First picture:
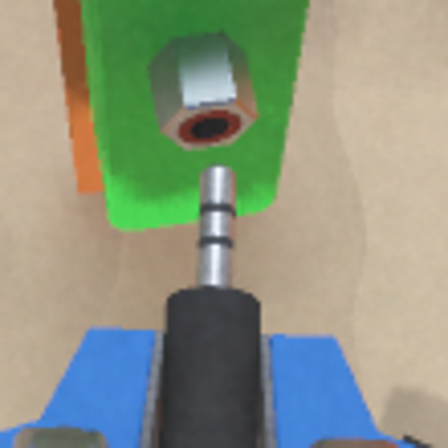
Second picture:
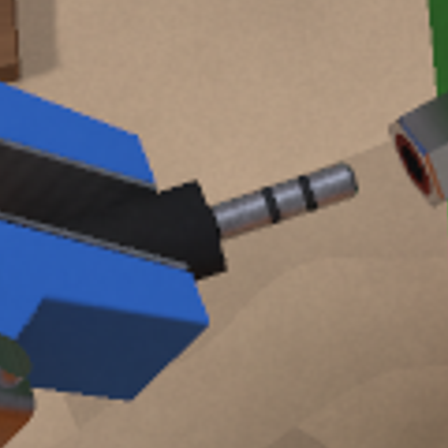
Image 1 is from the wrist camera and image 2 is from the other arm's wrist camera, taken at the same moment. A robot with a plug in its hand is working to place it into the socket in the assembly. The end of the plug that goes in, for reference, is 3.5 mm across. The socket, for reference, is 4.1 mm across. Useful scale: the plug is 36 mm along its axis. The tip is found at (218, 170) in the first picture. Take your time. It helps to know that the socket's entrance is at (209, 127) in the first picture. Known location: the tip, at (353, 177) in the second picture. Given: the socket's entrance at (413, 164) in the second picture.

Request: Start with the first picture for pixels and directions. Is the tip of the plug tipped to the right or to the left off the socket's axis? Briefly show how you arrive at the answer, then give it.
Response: Tip at (218, 170)
20 mm back along its center line: (211, 364)
If it were straight, that would be at (255, 361)
The difference has a component of 44.4 px to the left
At about 10.82 px/mm, that's 44.4 / 10.82 = 4.1 mm
Its rear end leans asin(4.1 / 20) = 12° that way, so its tip points to the right
Answer: right
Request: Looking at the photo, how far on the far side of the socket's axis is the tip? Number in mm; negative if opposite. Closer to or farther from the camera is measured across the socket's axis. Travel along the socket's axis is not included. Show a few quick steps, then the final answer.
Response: The first picture: tip at (218, 170), socket at (209, 127)
The second picture: tip at (353, 177), socket at (413, 164)
Let g be the gap along the axis, d the offset away from the first picture's camera, and s the offset to the right in the first picture
s ≈ 0.0 mm
In the first picture it looks 4.2 mm out along the axis: 0.87 g + 0.49 d = 4.2
In the second picture it looks -1.5 mm across the axis (down is positive): 0.64 d + 0.77 s = -1.5
Solving: g = 6.1 mm, d = -2.3 mm
Answer: -2.3
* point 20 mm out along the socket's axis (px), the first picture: (245, 309)
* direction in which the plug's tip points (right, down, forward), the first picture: [0.04, -0.94, 0.33]
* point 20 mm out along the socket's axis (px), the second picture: (229, 262)
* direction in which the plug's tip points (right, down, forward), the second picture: [0.94, -0.32, 0.13]
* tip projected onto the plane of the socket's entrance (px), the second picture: (410, 147)
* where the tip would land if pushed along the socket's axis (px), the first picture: (207, 115)
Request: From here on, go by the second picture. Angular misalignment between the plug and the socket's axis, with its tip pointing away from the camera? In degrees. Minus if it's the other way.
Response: -7
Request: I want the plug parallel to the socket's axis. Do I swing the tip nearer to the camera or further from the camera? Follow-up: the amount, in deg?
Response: further, 7°
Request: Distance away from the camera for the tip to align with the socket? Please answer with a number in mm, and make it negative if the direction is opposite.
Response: 1.9
